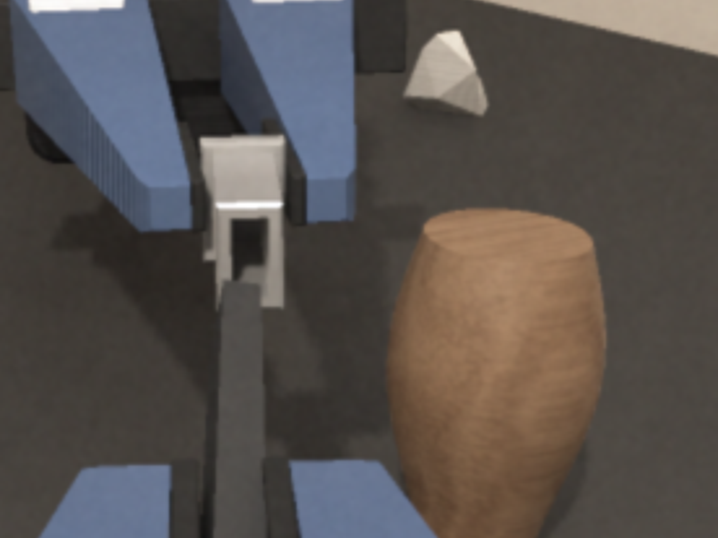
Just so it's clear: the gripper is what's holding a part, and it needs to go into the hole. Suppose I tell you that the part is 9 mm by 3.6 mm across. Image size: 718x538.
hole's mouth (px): (249, 258)
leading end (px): (234, 324)
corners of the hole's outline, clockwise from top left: (230, 218), (268, 217), (269, 297), (231, 298)
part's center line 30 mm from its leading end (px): (231, 505)
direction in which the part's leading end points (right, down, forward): [0.03, -0.44, 0.90]
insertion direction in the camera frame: [0.00, -0.38, 0.93]
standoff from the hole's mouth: 29.4 mm
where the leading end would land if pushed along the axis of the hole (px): (227, 224)

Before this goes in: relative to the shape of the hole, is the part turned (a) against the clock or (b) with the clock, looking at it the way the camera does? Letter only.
b

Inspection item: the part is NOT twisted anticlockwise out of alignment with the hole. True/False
True

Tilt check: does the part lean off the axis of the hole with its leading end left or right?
right

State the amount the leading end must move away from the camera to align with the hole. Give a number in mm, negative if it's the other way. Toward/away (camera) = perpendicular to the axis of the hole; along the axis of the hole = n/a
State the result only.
4.4

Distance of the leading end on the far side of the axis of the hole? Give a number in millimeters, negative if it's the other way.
-4.4

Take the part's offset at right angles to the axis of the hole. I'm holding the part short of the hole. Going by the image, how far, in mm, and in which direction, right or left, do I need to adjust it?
2.2 mm, right

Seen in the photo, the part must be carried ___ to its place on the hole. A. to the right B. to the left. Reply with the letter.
A

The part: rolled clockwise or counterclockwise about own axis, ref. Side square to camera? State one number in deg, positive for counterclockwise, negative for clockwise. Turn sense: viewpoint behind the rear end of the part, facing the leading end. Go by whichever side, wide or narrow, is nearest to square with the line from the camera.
-8

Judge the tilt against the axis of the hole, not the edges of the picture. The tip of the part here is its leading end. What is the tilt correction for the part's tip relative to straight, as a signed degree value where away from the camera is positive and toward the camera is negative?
+4°
